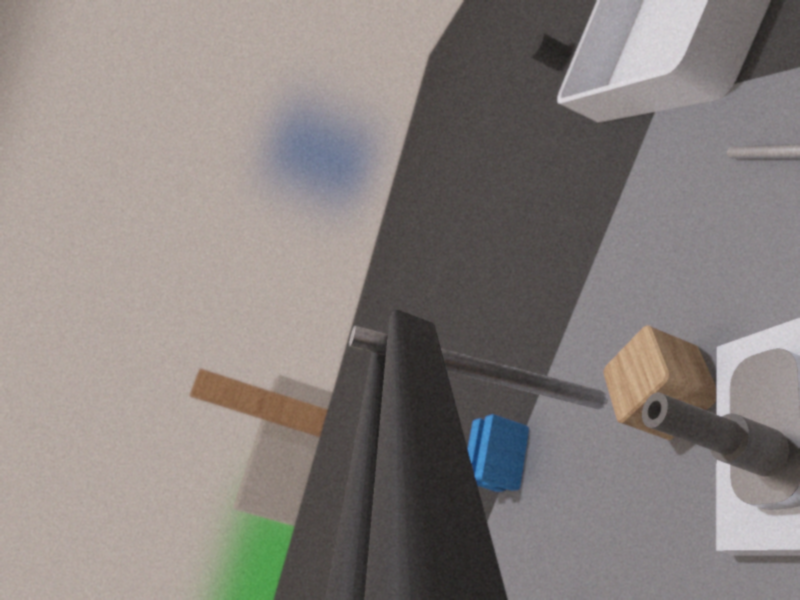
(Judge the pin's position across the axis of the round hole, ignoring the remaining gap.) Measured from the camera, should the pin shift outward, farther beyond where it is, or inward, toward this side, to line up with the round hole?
Outward
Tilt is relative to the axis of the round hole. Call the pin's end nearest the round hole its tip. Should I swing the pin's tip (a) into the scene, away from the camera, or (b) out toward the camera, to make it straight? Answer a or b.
a
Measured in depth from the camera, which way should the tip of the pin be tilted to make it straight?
Away from the camera
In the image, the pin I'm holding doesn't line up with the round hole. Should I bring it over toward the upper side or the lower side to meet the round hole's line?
upper
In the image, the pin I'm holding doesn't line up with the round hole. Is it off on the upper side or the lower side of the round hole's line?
lower
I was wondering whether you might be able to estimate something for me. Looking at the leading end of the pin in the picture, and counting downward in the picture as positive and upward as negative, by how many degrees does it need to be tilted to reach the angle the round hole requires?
+5°
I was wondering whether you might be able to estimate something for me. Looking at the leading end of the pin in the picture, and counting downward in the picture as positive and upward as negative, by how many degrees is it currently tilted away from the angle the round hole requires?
-5°
